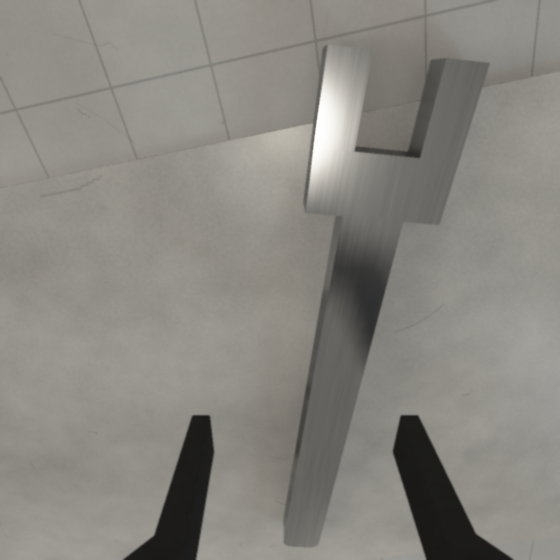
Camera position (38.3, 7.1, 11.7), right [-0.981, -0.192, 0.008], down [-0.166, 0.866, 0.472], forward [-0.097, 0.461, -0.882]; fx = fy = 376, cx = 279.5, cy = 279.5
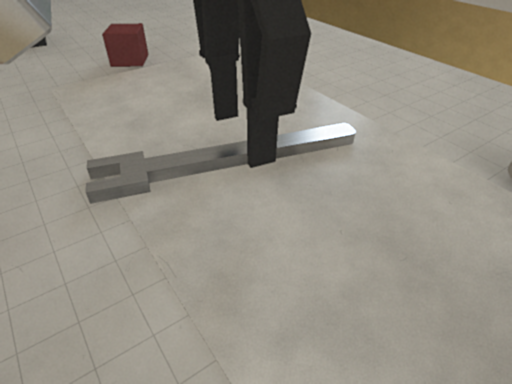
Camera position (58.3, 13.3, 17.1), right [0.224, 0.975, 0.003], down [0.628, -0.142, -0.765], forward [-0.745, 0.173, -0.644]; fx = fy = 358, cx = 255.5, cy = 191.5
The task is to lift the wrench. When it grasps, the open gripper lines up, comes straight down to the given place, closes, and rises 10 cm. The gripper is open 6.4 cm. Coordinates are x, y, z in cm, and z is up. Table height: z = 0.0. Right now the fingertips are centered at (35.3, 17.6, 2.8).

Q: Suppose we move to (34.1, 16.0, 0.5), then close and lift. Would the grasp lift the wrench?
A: Yes

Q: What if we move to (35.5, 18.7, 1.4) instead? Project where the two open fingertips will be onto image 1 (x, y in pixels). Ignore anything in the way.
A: (209, 424) and (372, 424)

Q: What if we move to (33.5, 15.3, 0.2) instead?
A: (275, 344) and (441, 344)

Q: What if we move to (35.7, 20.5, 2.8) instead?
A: (193, 483) and (361, 483)

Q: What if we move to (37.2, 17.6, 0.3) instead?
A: (172, 377) and (332, 377)

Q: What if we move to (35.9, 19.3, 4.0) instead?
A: (183, 496) and (372, 496)

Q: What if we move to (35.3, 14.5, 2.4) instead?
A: (224, 359) and (426, 359)
